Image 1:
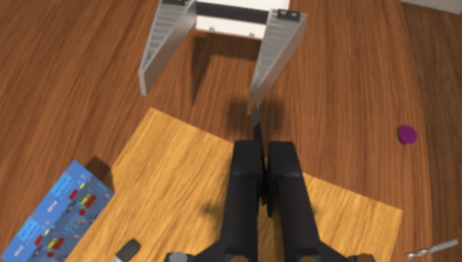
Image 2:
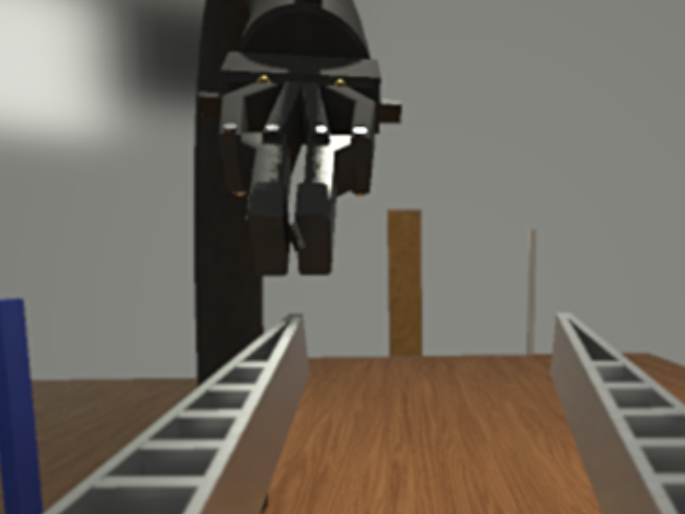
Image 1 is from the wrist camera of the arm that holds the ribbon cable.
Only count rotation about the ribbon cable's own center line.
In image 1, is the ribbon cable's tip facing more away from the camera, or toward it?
Away
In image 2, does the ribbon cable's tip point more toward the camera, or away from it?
Toward
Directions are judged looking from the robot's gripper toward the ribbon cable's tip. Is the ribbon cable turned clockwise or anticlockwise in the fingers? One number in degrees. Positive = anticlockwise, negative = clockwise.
-18.3
